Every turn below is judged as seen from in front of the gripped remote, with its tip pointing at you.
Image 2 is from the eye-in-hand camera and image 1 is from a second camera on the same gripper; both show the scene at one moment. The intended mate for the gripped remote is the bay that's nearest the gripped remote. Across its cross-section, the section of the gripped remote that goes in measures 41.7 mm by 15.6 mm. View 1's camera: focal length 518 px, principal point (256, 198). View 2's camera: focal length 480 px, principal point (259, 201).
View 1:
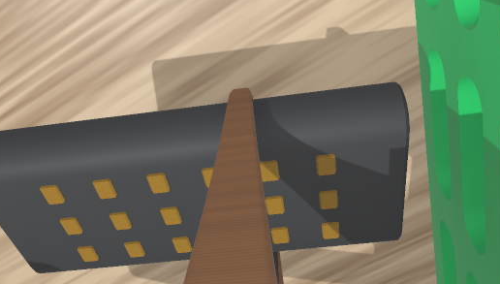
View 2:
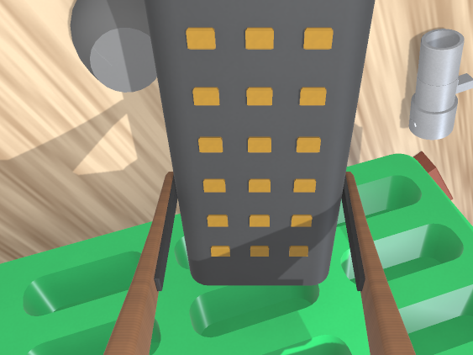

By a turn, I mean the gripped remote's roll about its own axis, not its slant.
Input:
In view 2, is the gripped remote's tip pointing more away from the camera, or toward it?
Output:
away
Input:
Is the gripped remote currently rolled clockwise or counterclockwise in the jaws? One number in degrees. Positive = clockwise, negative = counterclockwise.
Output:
0
